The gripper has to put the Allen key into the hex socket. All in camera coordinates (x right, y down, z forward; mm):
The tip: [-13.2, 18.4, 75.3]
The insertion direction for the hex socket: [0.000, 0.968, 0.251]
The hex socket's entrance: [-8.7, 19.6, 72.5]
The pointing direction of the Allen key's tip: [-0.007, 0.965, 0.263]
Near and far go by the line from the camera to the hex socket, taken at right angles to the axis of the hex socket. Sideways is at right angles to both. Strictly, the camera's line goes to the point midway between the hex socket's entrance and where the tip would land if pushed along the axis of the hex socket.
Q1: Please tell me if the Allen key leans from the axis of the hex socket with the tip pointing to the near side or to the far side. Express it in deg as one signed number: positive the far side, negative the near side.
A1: 1

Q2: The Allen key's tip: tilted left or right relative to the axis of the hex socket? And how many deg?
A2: 0°

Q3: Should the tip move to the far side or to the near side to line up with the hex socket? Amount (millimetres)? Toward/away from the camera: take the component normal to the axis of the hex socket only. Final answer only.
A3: near side, 3.7 mm

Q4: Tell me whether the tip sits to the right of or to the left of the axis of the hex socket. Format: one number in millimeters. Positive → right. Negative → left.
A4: -3.9
